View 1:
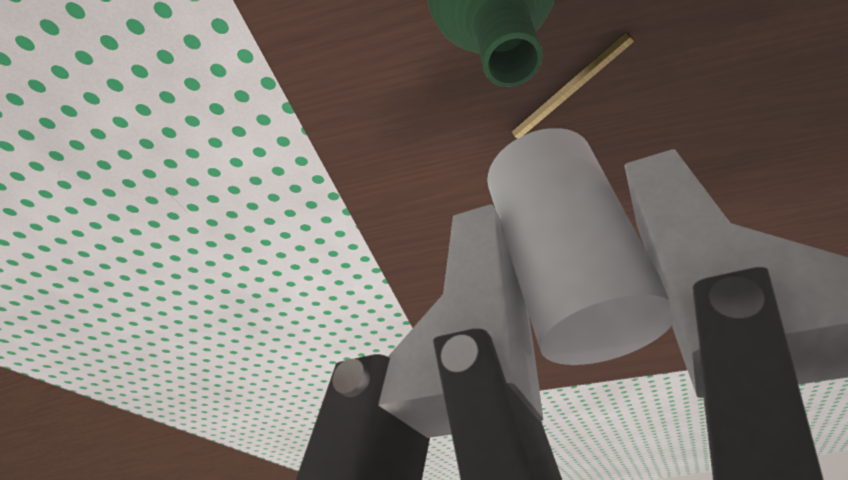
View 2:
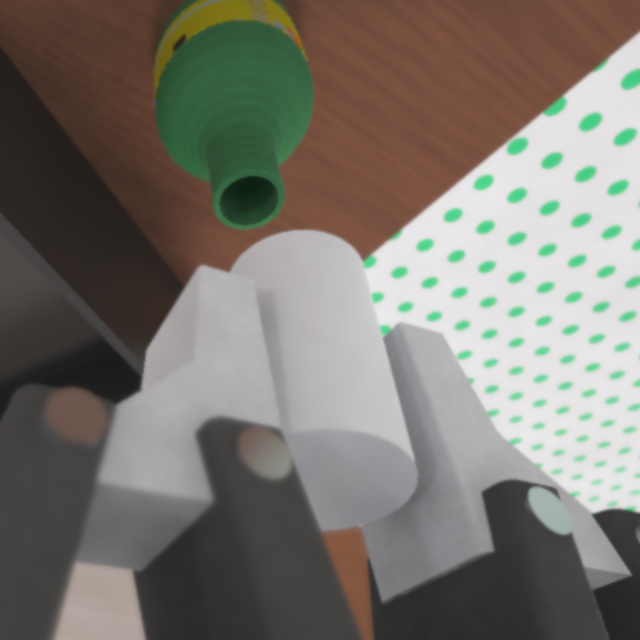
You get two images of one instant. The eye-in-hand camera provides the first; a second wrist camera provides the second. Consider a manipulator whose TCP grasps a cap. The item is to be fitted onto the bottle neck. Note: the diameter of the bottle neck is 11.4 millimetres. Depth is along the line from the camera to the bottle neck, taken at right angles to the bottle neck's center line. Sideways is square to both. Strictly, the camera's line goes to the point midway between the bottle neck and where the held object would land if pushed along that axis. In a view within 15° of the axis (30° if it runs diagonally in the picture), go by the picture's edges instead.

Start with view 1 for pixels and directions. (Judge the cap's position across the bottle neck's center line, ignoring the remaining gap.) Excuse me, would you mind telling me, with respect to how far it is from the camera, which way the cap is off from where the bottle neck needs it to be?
Too far from the camera
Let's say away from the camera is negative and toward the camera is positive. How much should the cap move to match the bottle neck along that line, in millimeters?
+4.9 mm
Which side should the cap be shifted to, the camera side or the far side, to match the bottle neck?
The camera side, 4.9 mm.
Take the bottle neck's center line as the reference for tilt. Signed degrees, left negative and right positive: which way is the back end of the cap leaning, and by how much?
+5°
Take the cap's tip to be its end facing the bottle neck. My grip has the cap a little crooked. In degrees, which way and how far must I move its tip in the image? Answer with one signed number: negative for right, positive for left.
-5°
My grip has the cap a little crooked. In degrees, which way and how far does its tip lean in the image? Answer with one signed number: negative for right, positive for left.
5°
